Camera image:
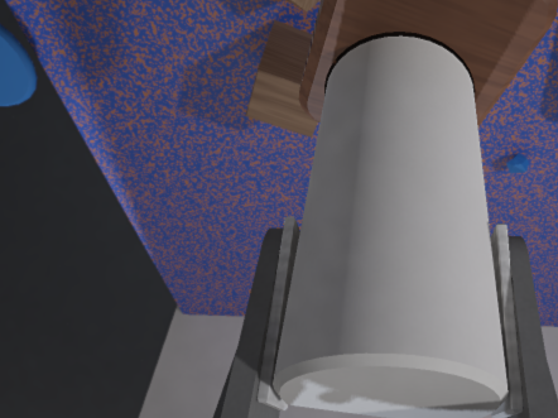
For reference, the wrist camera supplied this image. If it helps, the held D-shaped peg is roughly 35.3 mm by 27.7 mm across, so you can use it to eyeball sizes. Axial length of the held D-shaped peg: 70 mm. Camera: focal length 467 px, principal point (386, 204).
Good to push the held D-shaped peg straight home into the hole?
Yes. It's lined up and straight, so push it straight in.

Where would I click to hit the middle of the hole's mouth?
(399, 99)

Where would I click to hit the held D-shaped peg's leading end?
(399, 98)

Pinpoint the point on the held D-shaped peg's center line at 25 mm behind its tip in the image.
(396, 176)

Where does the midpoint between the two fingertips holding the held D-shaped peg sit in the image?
(394, 236)

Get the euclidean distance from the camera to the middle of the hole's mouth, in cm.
11.6 cm

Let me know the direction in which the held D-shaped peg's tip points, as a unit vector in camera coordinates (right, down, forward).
[0.04, -0.79, 0.61]

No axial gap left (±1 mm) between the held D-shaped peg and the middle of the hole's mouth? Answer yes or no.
yes

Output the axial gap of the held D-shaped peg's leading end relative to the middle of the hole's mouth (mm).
0.2

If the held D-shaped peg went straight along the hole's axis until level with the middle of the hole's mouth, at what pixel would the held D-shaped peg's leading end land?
(399, 98)
